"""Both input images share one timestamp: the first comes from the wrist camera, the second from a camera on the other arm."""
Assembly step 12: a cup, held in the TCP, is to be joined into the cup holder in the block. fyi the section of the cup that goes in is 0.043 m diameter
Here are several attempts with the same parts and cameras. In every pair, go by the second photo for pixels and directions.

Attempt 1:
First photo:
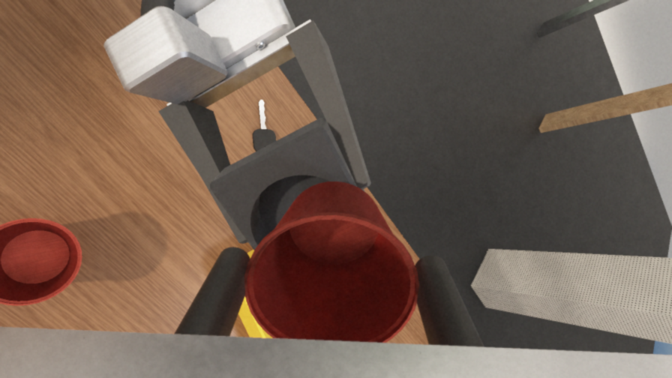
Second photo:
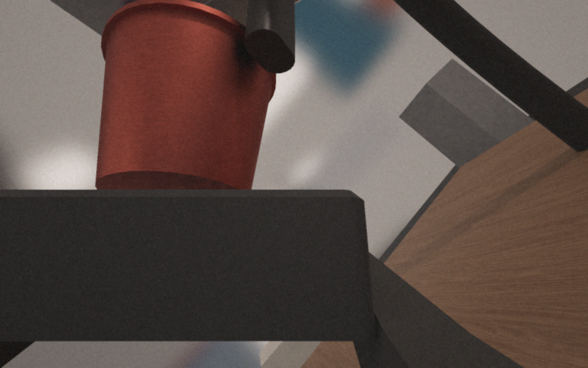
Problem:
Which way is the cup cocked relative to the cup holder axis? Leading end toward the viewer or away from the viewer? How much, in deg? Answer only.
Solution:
0.0°

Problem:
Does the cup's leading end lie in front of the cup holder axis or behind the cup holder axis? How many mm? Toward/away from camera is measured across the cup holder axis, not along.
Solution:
6 mm behind

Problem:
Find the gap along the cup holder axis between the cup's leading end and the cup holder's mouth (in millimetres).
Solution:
11

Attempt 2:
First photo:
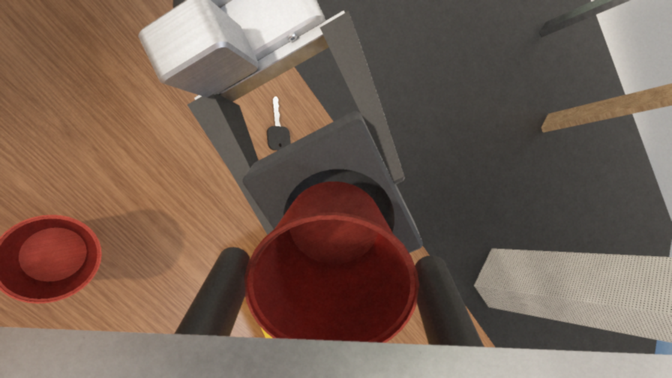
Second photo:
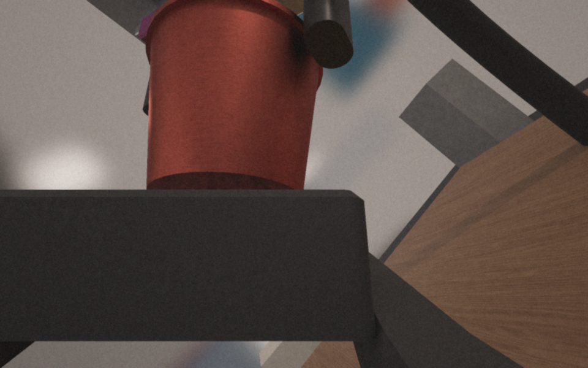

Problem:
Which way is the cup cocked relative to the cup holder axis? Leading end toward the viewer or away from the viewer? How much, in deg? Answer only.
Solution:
0.0°

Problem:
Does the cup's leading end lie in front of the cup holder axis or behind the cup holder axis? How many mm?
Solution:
3 mm in front

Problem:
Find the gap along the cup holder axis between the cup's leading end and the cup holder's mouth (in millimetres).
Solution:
9

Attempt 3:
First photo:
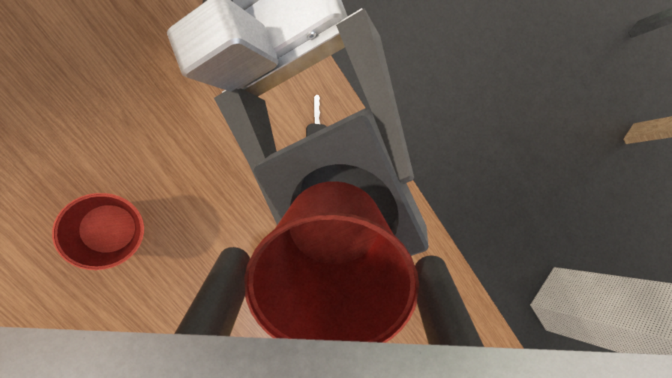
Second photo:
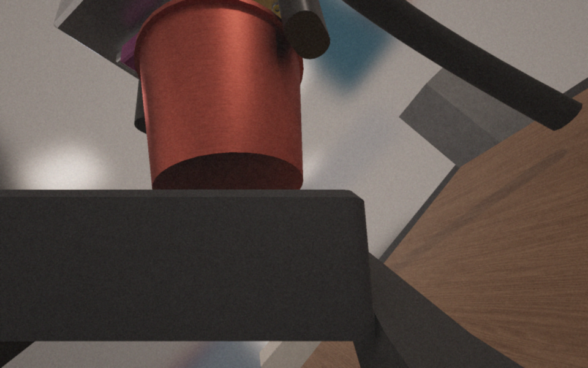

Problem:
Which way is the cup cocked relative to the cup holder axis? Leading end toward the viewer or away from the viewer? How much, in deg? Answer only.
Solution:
6.6° toward

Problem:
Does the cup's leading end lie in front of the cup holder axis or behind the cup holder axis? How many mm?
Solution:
2 mm in front

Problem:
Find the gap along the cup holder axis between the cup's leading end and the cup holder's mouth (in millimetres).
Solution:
12
